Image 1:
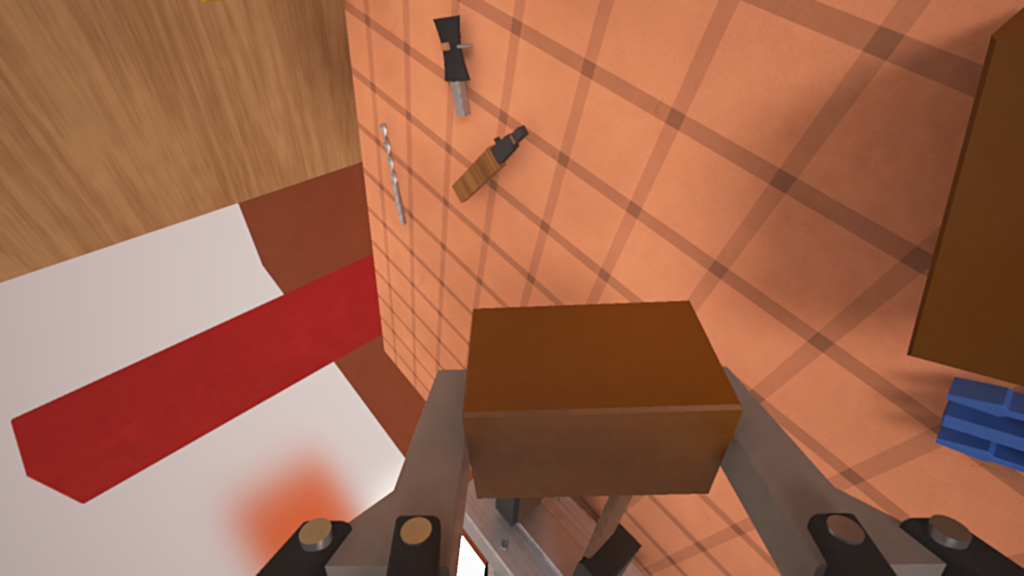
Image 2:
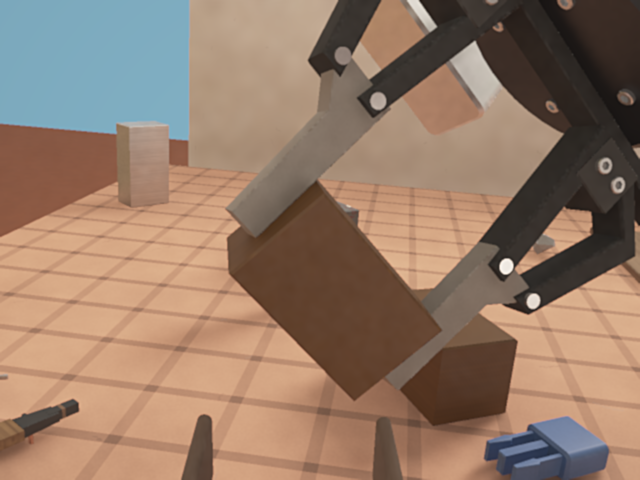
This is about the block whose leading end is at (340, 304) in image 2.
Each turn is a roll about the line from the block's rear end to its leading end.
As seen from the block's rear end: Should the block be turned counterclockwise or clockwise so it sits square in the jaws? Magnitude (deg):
0°

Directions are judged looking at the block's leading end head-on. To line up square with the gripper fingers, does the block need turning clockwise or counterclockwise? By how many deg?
0°

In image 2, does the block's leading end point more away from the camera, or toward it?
toward

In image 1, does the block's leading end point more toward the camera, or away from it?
away
